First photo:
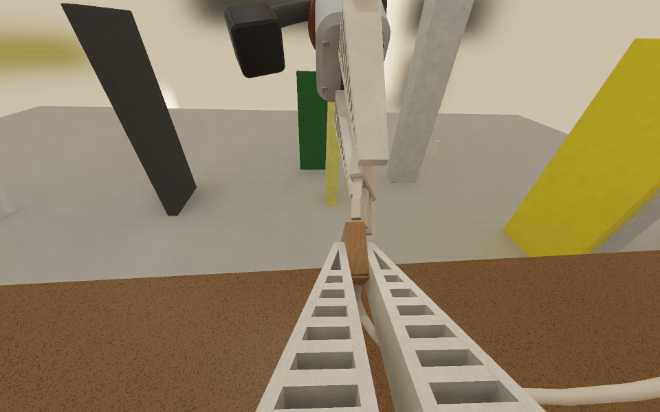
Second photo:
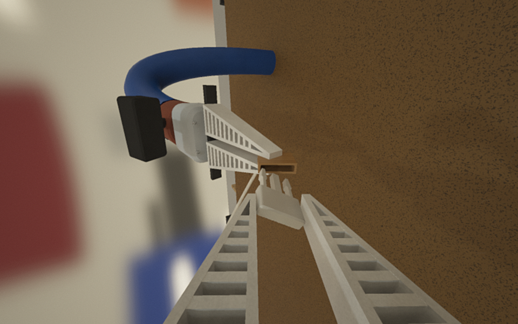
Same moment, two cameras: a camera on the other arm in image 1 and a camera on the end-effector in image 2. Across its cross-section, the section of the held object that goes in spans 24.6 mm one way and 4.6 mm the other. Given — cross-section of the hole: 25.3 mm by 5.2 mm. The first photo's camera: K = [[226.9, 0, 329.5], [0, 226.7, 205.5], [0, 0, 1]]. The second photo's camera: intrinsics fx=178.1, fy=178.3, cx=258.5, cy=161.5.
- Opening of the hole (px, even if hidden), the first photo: (351, 233)
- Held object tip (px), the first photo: (362, 227)
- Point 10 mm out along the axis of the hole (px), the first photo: (350, 215)
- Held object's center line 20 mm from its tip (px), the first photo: (363, 193)
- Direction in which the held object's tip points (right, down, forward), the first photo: [-0.10, 0.88, -0.47]
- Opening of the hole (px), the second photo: (277, 168)
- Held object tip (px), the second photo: (273, 176)
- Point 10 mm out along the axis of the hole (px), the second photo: (279, 174)
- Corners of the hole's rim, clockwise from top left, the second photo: (260, 164), (294, 165), (294, 171), (260, 171)
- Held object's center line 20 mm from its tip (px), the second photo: (276, 193)
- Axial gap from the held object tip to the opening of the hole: 2.3 mm
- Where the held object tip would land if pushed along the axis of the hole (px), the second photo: (273, 174)
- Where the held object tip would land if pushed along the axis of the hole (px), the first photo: (362, 231)

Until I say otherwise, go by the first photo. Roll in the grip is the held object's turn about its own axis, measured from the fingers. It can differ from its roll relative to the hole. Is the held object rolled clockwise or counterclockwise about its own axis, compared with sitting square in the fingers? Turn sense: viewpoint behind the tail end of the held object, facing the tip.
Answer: Clockwise

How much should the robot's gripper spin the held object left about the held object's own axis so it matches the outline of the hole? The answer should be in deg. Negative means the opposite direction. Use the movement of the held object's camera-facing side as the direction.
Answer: -26

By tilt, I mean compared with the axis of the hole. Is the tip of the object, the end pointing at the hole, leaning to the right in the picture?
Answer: No

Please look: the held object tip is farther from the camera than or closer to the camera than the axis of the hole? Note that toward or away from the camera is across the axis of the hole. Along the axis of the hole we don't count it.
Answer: Closer

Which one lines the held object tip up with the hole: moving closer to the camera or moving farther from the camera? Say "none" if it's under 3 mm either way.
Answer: none

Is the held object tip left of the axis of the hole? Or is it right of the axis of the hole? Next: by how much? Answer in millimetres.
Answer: 5.7 mm right

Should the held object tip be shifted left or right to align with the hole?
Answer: Left

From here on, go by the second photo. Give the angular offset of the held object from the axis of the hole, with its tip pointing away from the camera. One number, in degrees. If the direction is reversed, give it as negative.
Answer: -6

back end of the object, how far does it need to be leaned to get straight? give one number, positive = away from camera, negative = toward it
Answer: -6°

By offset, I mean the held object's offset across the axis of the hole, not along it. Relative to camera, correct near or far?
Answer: Near
